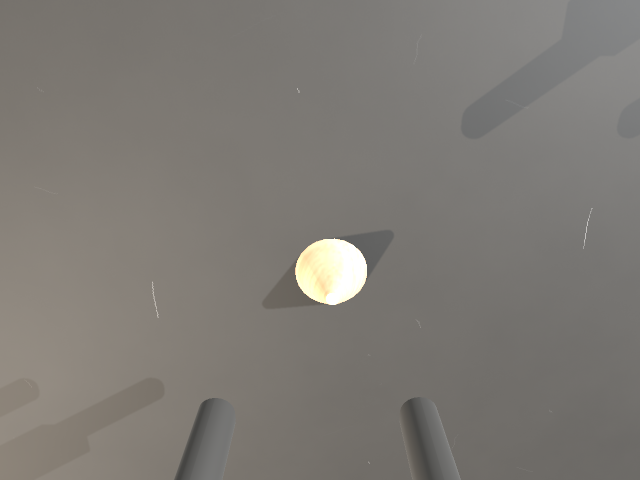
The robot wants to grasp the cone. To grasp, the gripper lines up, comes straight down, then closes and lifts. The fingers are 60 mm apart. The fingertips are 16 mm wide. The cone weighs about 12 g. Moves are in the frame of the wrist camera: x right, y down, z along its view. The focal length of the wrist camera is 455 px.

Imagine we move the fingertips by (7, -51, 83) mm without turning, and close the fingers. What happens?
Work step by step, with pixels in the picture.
Open fingertips: (276, 263) and (385, 263)
Their height above the table: 21 mm
Way in: clear.
The fingers overlap it by 7 mm from their tips.
They only catch its edge, so the first finger pushes it aside.
Answer: A finger catches its edge, and pushes it aside.

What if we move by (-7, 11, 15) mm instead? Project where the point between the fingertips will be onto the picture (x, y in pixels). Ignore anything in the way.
(300, 426)

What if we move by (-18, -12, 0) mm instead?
(269, 381)

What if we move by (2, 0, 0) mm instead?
(323, 412)

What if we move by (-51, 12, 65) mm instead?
(218, 388)
